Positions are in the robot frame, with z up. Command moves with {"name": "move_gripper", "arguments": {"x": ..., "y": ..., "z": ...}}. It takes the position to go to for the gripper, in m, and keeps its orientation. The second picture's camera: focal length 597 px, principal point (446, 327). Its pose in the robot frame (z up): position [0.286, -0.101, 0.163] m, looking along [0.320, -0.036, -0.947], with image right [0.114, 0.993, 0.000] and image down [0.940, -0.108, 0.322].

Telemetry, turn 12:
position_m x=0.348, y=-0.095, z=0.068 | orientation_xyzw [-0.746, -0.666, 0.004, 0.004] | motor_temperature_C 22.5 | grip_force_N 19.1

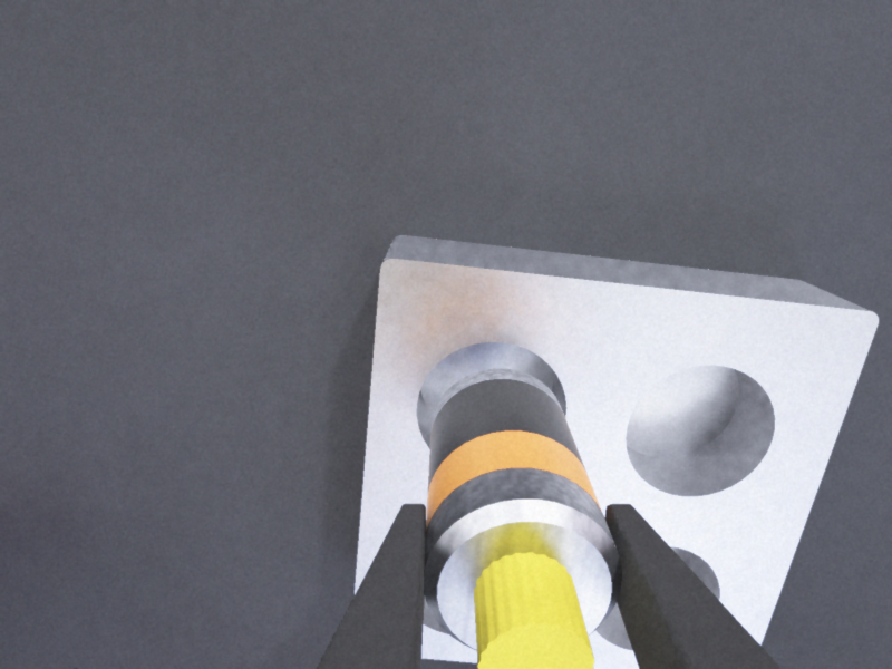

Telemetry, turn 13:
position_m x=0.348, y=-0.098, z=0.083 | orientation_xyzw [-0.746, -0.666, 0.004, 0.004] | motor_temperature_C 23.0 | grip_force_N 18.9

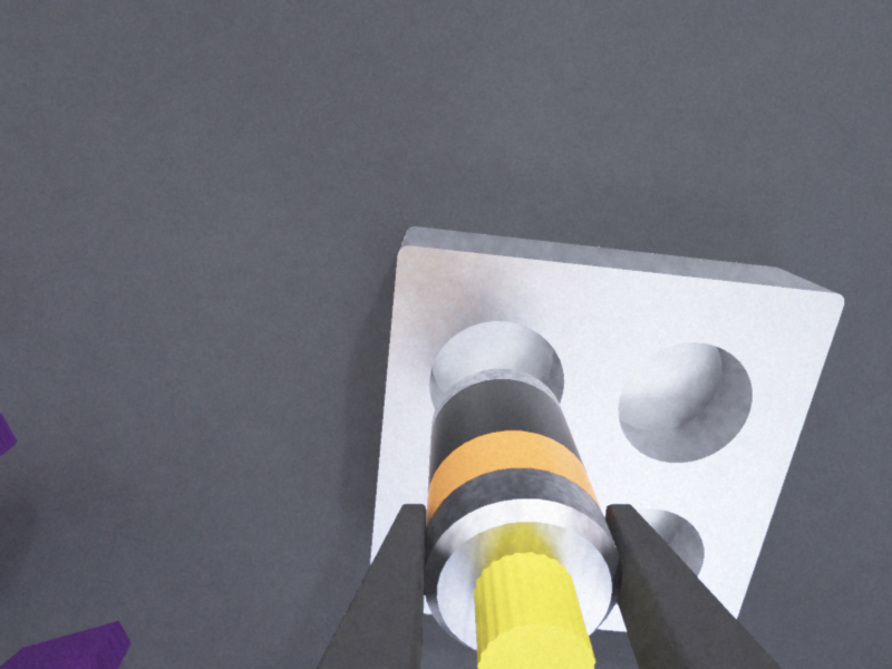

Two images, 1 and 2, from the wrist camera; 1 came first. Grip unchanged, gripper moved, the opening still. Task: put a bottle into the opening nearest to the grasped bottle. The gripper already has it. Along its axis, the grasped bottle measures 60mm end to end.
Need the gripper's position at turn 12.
x=0.348, y=-0.095, z=0.068
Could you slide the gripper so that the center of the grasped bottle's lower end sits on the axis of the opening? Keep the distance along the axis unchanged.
{"name": "move_gripper", "arguments": {"x": 0.348, "y": -0.096, "z": 0.083}}
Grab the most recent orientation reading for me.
[-0.746, -0.666, 0.004, 0.004]
